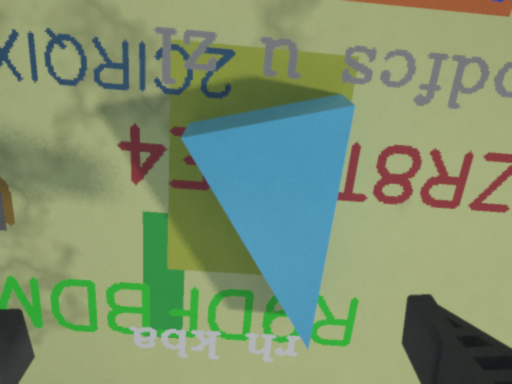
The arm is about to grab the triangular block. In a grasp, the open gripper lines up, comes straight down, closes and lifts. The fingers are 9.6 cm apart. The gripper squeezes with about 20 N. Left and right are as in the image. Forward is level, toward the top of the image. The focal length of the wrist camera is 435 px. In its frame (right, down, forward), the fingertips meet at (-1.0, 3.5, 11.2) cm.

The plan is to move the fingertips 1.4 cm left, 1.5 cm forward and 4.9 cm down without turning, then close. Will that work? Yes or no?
No

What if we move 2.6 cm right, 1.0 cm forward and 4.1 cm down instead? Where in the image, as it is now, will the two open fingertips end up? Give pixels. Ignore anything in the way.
(157, 224) and (442, 215)

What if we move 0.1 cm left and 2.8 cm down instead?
(67, 273) and (371, 263)
